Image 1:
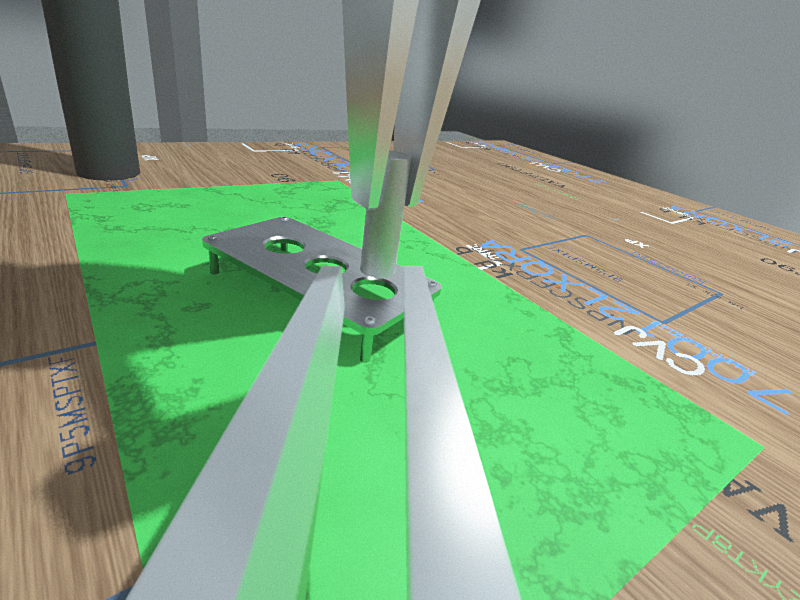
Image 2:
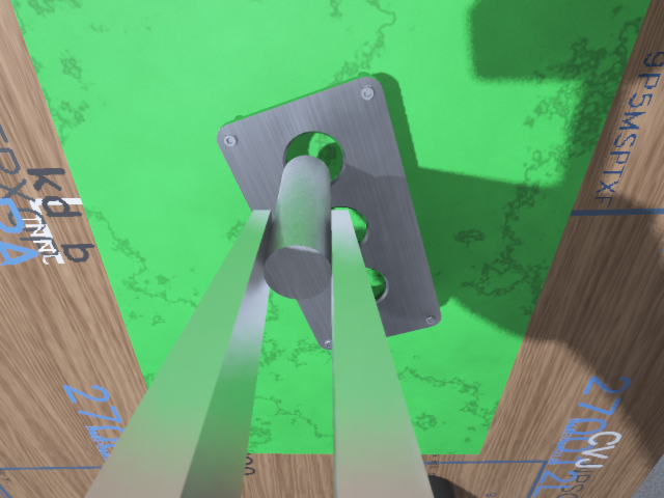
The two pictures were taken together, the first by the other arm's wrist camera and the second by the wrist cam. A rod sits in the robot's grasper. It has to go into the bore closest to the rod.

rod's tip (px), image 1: (377, 270)
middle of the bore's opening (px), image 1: (374, 287)
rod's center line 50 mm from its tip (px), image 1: (389, 172)
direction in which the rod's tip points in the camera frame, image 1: [-0.13, 0.86, 0.49]
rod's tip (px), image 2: (306, 177)
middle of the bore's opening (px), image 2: (314, 161)
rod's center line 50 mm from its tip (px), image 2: (299, 256)
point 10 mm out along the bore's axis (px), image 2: (313, 172)
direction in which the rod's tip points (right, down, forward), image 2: [0.00, -0.56, 0.83]
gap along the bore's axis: 0.0082 m
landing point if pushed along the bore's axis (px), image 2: (307, 168)
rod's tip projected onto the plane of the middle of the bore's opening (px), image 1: (375, 284)
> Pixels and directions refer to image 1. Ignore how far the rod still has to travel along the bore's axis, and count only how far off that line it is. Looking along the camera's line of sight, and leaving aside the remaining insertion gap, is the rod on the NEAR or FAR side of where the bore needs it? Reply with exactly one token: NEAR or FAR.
FAR
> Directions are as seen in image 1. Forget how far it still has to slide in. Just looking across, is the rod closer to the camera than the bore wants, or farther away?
farther away
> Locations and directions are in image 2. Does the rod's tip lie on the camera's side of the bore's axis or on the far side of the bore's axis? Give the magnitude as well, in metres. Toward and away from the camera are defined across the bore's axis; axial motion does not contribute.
far side, 0.0031 m
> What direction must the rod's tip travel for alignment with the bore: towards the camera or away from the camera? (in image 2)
towards
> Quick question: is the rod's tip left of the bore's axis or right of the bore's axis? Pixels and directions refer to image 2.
left
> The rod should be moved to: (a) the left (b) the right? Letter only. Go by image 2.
b
